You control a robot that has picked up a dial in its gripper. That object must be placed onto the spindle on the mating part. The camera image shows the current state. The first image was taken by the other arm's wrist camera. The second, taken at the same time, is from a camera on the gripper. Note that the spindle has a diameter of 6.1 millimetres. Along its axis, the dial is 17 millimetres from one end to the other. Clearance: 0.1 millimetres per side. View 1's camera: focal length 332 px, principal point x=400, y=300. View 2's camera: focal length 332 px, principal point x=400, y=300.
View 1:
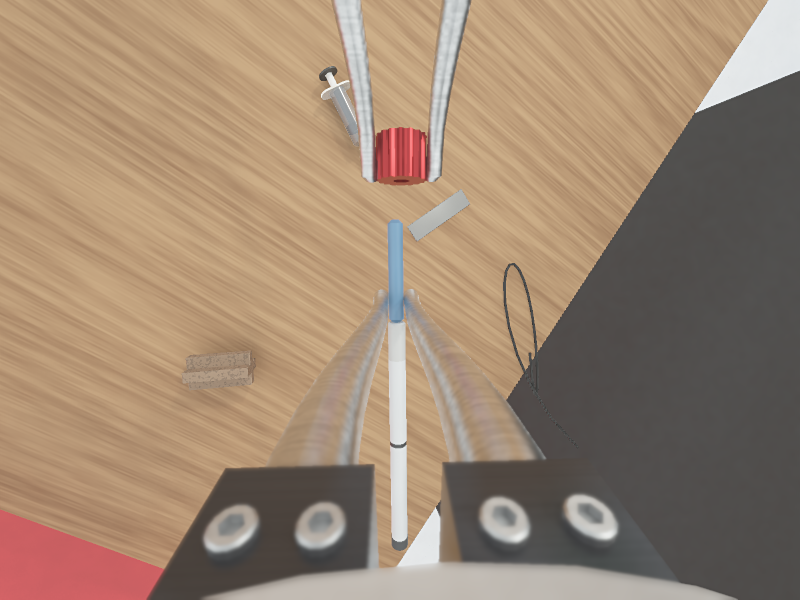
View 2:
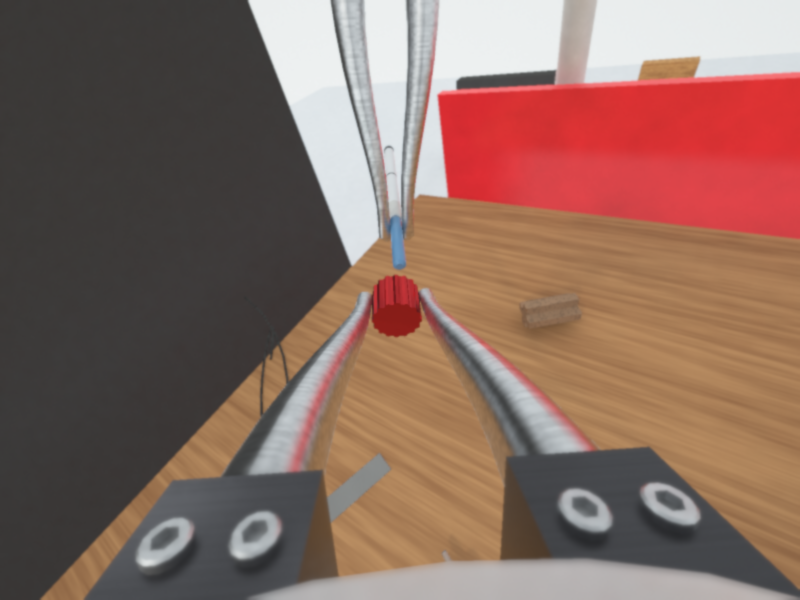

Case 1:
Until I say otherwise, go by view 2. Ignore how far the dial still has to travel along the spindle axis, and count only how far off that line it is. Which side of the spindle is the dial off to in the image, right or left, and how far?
Left, 3 mm
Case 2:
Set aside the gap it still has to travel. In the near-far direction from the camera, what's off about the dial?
It's too far from the camera.
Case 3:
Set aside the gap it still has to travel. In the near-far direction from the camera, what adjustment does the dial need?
Move it nearer the camera.
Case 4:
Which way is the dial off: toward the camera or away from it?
Away from the camera, 2 mm.
